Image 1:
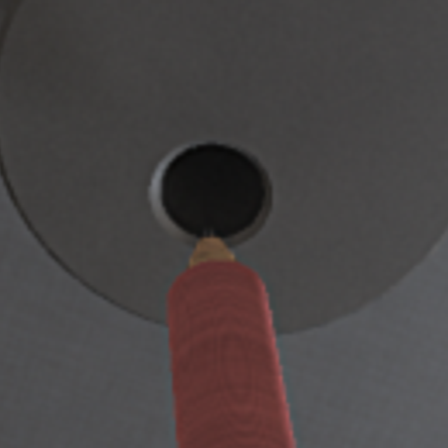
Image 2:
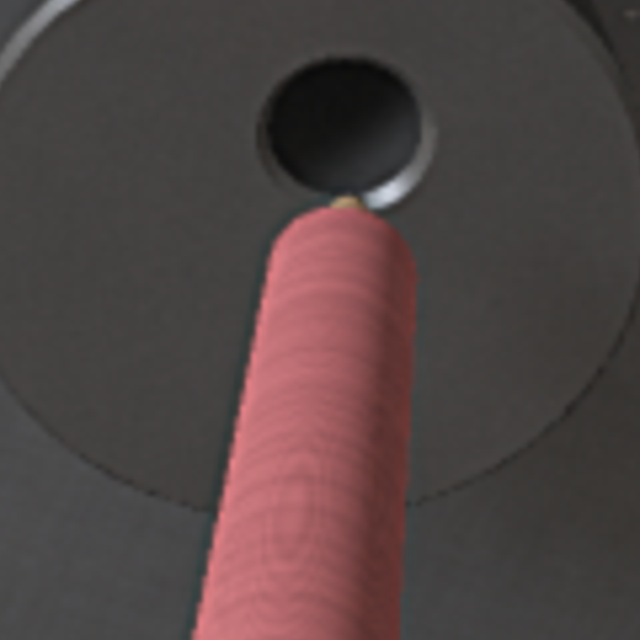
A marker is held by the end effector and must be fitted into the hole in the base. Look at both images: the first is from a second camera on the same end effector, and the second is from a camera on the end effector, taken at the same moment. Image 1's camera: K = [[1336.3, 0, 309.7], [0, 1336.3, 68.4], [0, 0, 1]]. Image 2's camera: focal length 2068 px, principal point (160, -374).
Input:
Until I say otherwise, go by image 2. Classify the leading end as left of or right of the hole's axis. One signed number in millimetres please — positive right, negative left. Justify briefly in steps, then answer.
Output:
Leading end at (352, 197), hole at (346, 135)
Gap along the axis ≈ 10.7 mm
Pushed straight in, it lands at (343, 133)
Its miss has a component of 2.8 px left
Scale that way ≈ 10.75 px/mm
Offset = 2.8 / 10.75 = 0.3 mm
Answer: -0.3
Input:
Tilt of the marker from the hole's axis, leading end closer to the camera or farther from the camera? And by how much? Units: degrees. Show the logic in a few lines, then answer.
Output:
If it were straight, the marker would be seen about 33° from end-on
It's seen about 25° from end-on
Its rear end leans 33 - 25 = 8° closer to the camera, so its leading end points farther from the camera
Answer: 8 degrees farther
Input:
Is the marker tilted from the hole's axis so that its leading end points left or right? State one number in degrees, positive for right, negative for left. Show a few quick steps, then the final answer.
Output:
Leading end at (352, 197)
50 mm back along its center line: (310, 535)
If it were straight, that would be at (419, 626)
The difference has a component of 93.0 px left
At about 15.44 px/mm, that's 93.0 / 15.44 = 6.0 mm
Its rear end leans asin(6.0 / 50) = 7° that way, so its leading end points right
Answer: 7
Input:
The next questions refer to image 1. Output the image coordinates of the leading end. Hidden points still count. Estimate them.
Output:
(207, 232)
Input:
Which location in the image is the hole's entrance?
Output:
(211, 195)
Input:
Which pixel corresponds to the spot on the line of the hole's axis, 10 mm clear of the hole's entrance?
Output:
(206, 228)
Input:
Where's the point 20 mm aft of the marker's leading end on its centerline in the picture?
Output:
(220, 329)
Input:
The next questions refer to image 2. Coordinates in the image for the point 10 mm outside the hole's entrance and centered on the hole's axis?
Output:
(355, 195)
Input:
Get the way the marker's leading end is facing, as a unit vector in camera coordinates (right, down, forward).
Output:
[0.15, -0.17, 0.98]
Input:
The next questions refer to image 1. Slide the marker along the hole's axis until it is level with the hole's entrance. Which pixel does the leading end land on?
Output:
(213, 196)
